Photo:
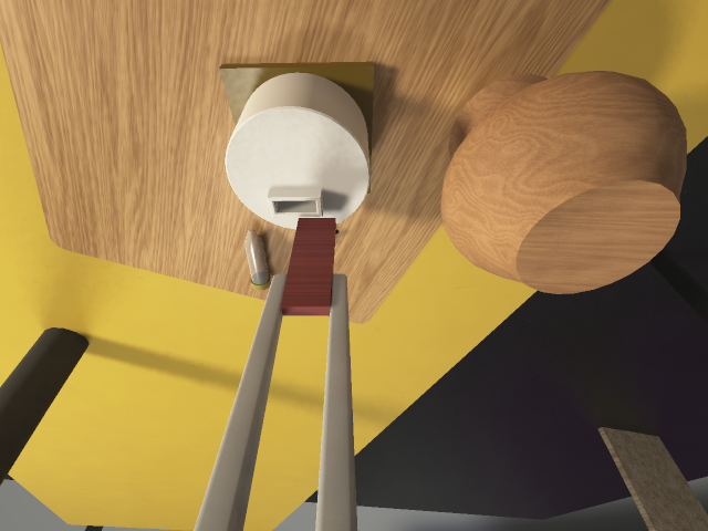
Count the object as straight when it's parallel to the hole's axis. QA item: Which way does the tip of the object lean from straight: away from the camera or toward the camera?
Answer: The tip leans 5° away from the camera.
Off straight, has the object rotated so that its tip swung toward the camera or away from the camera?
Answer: Away from the camera
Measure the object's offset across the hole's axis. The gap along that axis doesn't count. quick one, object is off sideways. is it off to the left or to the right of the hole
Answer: to the right
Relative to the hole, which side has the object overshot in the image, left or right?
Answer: Right
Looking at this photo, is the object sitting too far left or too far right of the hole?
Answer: It's sitting too far right.
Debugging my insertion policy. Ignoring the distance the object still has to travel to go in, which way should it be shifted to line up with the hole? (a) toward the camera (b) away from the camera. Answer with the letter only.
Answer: a
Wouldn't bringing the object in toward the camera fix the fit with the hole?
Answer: Yes
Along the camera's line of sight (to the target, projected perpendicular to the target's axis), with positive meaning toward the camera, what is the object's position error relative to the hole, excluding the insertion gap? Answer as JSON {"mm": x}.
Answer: {"mm": -6.3}
